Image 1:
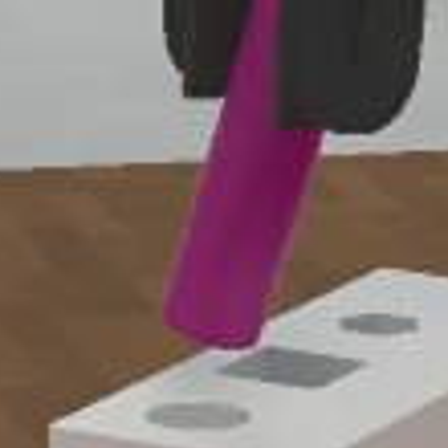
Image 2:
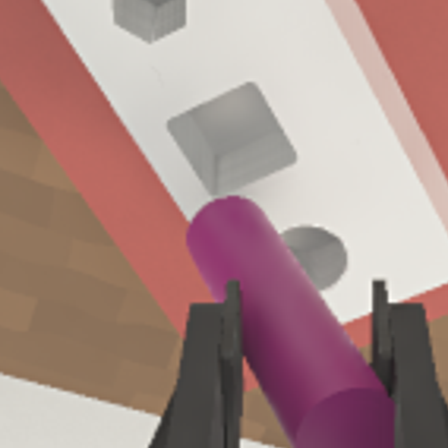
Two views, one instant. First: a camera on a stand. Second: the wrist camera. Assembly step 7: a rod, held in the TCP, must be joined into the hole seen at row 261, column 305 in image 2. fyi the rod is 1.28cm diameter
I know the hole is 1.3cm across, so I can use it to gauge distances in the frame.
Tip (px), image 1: x=209, y=324
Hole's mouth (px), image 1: x=197, y=414
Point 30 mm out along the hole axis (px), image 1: x=196, y=168
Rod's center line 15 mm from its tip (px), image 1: x=243, y=216
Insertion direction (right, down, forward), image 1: [-0.04, 0.90, 0.43]
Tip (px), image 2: x=228, y=235
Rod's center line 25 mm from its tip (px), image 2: x=275, y=313
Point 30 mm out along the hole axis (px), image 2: x=306, y=384
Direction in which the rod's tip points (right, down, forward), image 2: [-0.24, -0.47, 0.85]
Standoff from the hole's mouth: 7 mm
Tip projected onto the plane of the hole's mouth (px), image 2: x=230, y=209
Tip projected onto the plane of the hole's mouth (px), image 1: x=210, y=379

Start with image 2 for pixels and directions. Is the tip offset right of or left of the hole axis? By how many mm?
12 mm left

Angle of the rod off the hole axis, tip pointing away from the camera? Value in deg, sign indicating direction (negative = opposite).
8

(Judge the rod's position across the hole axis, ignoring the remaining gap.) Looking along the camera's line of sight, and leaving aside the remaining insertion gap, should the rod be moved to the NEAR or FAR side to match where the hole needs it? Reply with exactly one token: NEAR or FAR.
FAR

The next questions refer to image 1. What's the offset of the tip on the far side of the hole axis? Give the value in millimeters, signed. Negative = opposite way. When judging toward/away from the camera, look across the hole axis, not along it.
15
